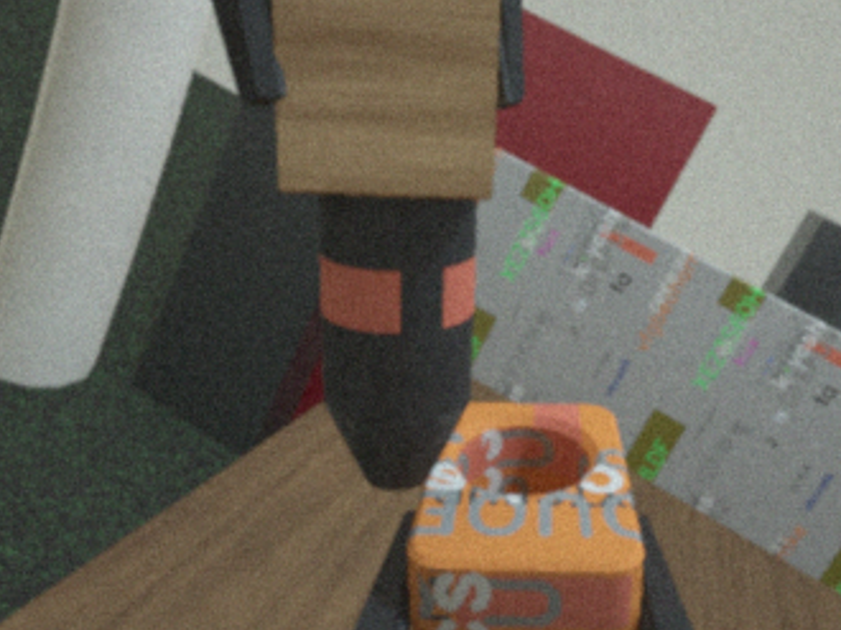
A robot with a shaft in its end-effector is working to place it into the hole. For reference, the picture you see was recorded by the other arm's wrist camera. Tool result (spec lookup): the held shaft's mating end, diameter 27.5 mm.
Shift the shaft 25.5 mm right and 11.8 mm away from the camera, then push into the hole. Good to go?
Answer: Not yet. Swing the shaft's back end 2.3° left, pivoting on its tip. Then make that move, and slide it straight in.
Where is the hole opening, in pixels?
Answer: [523, 450]
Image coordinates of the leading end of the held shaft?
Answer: [397, 473]
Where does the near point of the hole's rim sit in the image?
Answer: [529, 489]
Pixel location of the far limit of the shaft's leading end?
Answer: [400, 456]
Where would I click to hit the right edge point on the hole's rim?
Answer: [589, 448]
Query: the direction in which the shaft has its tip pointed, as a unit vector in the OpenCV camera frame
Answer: [-0.05, 0.97, 0.25]
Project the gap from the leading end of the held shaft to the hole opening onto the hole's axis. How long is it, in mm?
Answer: 3.2 mm
